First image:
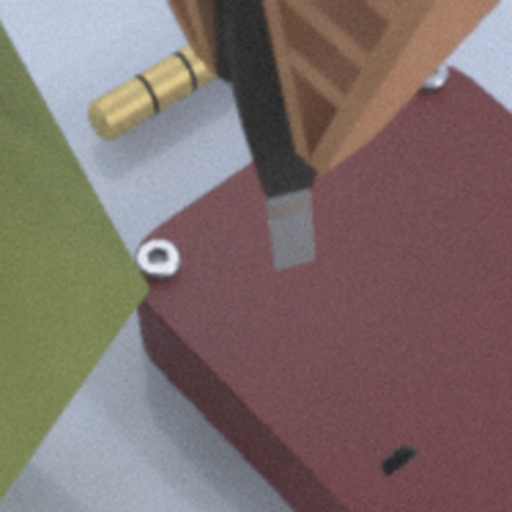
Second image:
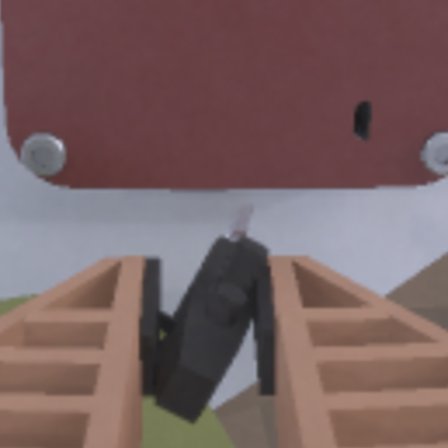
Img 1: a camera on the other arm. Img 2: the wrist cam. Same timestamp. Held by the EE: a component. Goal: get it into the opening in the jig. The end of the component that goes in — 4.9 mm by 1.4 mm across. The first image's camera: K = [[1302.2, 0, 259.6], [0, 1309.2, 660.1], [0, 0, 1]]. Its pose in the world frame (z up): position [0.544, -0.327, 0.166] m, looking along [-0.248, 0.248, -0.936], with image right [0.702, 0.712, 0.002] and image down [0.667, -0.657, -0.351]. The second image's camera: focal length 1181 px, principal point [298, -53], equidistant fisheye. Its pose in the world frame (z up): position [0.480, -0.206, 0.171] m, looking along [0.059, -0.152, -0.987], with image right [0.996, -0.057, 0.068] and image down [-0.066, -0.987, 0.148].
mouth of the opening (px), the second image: [362, 120]
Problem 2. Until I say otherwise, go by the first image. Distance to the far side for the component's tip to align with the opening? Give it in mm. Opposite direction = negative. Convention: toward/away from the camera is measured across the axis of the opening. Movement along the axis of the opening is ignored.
-9
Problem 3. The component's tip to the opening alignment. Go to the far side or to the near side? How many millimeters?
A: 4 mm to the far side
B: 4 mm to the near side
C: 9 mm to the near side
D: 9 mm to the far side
C
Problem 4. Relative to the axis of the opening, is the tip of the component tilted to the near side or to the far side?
near side
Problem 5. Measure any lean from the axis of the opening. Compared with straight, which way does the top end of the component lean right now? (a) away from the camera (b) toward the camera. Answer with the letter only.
a
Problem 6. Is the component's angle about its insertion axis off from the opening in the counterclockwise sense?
No.
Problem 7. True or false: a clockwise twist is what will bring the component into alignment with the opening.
False
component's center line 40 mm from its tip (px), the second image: [187, 393]
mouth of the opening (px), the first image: [397, 459]
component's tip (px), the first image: [293, 261]
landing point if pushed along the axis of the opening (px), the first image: [288, 388]
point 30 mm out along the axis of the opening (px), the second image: [393, 196]
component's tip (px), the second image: [240, 219]
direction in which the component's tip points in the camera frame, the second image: [0.07, -0.16, 0.98]
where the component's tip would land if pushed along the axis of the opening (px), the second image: [236, 148]
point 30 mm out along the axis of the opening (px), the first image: [424, 324]
